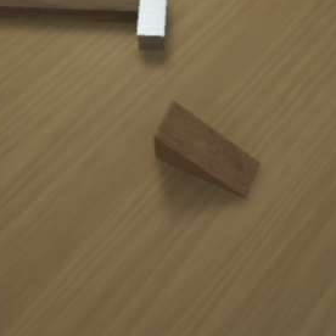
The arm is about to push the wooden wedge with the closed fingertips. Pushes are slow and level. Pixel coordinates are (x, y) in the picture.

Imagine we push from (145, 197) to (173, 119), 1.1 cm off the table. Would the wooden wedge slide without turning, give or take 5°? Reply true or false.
false
